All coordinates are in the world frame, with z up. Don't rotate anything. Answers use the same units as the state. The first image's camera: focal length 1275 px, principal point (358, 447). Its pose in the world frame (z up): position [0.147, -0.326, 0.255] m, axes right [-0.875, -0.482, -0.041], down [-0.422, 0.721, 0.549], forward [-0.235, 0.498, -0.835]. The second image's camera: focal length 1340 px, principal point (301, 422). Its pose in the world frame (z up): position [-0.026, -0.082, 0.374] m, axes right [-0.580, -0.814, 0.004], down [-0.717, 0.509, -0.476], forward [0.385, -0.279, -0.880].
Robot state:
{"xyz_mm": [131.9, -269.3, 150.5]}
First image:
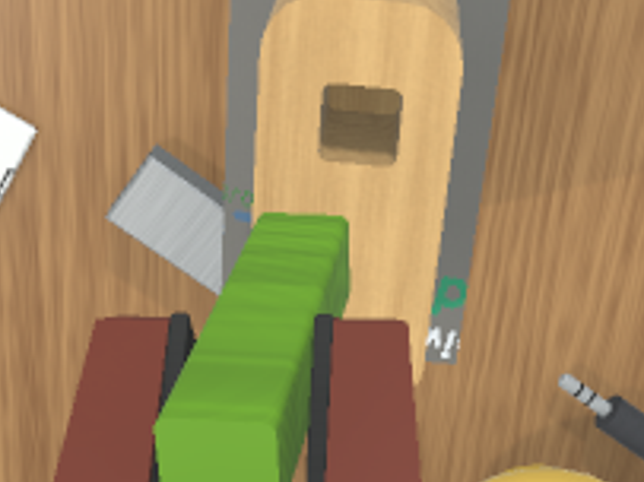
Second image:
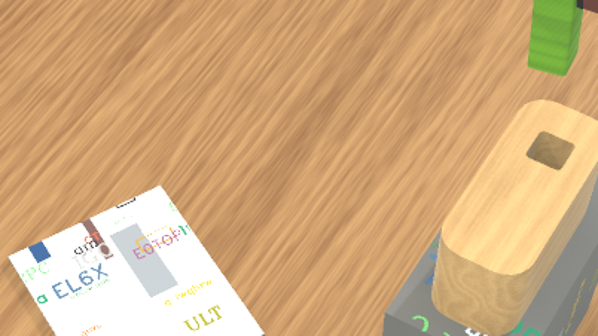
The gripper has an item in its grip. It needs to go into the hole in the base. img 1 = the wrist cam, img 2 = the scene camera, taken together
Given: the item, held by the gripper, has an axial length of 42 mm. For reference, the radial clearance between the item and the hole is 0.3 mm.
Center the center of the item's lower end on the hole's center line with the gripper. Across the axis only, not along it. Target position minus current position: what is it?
[-2.9, -4.5, 0.0]
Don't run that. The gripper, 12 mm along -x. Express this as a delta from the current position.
[-12.0, 0.0, 0.0]
